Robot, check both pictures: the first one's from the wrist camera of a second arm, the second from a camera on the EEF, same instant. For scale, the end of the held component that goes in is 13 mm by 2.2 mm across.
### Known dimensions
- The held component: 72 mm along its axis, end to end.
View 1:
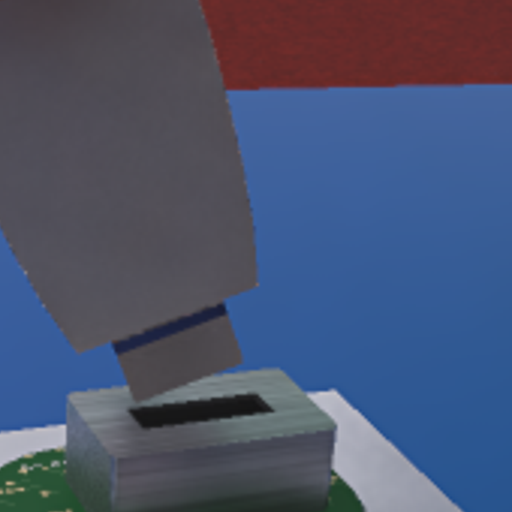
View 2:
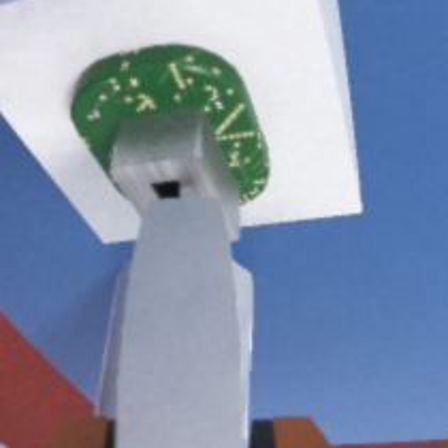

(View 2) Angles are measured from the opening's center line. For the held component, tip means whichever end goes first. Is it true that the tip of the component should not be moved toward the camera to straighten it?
No
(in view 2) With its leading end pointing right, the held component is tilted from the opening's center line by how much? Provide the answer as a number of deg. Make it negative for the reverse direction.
-1.9
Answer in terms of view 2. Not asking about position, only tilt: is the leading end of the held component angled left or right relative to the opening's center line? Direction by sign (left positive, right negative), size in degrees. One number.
1.9
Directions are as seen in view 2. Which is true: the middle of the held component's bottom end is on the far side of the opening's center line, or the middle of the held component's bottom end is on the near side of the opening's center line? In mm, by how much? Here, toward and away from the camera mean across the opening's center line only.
near side, 2 mm
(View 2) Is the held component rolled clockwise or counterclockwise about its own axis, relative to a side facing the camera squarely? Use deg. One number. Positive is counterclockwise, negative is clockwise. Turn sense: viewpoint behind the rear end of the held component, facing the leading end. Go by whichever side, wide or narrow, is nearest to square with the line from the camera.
4.6
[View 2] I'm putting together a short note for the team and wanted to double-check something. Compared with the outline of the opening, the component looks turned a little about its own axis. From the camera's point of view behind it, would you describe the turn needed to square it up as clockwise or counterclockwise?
Counterclockwise
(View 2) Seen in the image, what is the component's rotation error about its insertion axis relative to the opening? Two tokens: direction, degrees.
clockwise 12.5
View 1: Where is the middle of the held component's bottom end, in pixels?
(188, 379)
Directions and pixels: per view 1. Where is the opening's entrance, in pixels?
(201, 410)
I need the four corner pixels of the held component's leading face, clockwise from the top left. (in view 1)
(135, 395), (238, 357), (241, 363), (137, 402)
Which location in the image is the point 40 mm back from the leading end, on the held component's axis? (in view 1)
(65, 40)
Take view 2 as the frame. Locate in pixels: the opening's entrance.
(178, 207)
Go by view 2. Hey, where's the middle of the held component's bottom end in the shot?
(189, 216)
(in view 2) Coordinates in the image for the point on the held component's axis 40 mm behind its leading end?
(189, 396)
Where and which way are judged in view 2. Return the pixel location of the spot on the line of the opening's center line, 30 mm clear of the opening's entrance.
(166, 367)
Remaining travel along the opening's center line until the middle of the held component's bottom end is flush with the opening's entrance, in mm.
3 mm
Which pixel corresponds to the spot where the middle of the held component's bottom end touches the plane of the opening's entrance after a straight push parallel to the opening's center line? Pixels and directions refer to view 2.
(190, 203)
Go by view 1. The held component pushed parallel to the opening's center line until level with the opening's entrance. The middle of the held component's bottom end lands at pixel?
(186, 401)
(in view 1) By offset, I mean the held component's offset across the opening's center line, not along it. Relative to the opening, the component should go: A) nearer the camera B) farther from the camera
A
